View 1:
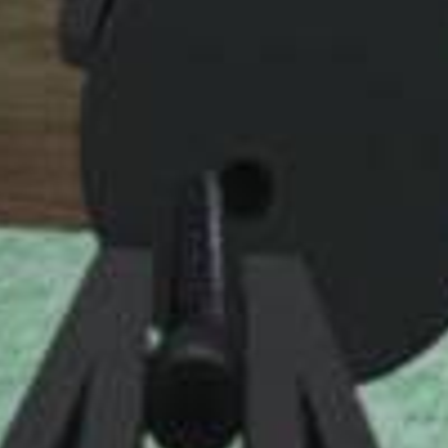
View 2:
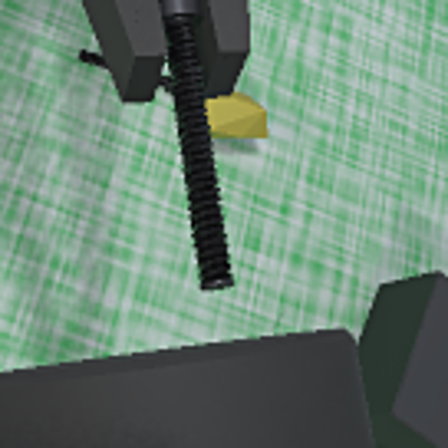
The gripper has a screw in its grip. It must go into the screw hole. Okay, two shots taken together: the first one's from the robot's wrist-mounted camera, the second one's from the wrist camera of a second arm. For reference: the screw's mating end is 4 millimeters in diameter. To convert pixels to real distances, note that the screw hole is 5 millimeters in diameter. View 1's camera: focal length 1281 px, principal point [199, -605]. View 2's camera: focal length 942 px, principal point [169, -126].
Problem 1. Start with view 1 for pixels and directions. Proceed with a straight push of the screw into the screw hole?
Not yet. Swing the screw's rear end 5° up in the image, pivoting on its leading end. Move the screw 3.8 mm right and 1.2 mm down in the image. Then push it straight in.
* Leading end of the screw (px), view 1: [201, 193]
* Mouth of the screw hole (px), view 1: [245, 191]
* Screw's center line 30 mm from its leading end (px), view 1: [194, 386]
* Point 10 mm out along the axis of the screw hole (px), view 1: [248, 228]
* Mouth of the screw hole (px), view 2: [185, 347]
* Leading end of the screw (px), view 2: [217, 288]
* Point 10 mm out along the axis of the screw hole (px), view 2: [173, 242]
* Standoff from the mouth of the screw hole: 5.1 mm
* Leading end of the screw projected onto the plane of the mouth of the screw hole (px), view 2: [224, 342]
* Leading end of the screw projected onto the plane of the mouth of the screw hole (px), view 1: [201, 175]
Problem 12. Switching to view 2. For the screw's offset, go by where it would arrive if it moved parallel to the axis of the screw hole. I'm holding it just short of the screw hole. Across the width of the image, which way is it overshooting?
To the right.
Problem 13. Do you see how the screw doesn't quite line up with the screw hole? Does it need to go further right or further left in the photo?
It needs to go further left.
